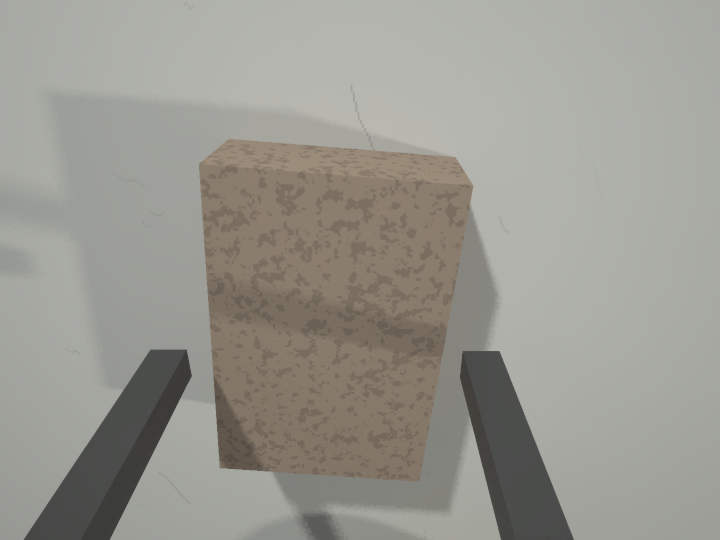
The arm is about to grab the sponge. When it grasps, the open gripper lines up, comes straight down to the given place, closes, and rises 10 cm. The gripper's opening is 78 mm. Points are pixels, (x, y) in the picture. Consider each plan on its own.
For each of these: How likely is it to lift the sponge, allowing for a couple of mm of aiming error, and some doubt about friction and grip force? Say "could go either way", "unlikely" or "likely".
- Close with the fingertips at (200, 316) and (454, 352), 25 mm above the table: likely
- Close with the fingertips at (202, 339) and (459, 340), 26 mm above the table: likely
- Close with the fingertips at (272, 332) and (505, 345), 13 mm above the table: unlikely
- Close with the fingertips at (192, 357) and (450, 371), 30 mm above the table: could go either way
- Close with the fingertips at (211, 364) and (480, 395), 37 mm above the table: unlikely
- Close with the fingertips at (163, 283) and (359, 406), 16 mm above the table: unlikely
